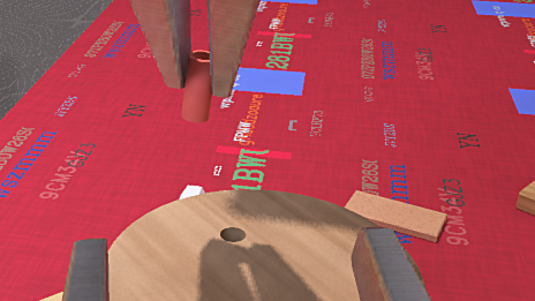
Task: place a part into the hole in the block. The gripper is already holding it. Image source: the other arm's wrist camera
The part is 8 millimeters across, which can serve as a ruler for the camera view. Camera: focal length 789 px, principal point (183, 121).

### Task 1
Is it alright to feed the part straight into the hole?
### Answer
No. Swing the part's back end 6.2° left, pivoting on its bottom. Shift the part 12 mm right and 3 mm away from the camera. Then push it straight in.
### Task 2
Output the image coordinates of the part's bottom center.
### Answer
(195, 116)
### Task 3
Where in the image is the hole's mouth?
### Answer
(232, 234)
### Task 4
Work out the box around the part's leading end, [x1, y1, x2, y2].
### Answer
[181, 109, 208, 122]
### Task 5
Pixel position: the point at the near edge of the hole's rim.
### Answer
(233, 242)
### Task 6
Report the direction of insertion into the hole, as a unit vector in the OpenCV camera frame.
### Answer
[0.00, 0.90, 0.44]
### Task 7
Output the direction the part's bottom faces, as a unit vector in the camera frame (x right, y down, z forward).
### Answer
[-0.11, 0.88, 0.47]
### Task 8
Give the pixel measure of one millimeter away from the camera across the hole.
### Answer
1.8
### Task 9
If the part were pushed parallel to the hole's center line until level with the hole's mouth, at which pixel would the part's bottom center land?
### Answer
(193, 239)
